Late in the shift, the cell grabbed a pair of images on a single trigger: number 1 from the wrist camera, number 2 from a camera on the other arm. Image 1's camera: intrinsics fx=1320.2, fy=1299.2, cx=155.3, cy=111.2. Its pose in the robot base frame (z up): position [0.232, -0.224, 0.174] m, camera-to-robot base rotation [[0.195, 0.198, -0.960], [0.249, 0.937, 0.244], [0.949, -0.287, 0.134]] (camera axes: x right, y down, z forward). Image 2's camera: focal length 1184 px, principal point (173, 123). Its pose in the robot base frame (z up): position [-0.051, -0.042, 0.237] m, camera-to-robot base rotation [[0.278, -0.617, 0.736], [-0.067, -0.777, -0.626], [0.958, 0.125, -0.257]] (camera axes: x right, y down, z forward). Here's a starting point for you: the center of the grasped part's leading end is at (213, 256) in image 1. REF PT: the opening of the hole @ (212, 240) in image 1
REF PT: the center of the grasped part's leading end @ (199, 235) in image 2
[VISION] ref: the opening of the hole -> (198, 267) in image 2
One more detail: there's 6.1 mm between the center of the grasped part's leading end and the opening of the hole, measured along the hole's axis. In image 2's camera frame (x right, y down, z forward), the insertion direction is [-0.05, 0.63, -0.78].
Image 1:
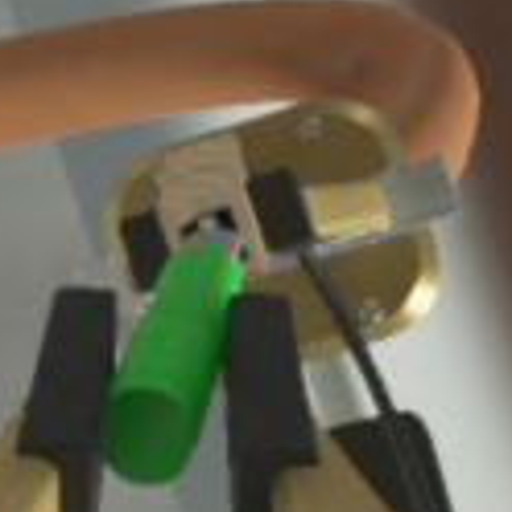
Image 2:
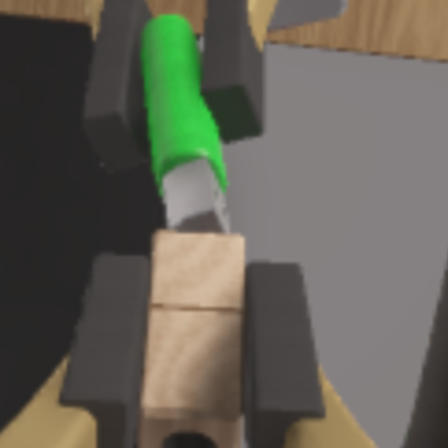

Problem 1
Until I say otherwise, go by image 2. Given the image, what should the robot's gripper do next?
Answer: Swing the grasped part's tail end 8° right and 3° toward the camera, pivoting on its tip. Turn it 21° counterclockwise, as seen from its tail end. Then slide it straight in.
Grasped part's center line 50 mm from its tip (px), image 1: (148, 426)
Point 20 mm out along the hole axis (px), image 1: (215, 295)
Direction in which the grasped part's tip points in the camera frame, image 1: [0.17, -0.24, 0.95]
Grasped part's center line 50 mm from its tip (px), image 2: (170, 47)
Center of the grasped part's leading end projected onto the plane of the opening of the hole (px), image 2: (198, 267)
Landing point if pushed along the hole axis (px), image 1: (212, 240)
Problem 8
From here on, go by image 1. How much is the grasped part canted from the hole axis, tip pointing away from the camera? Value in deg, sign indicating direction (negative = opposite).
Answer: 1
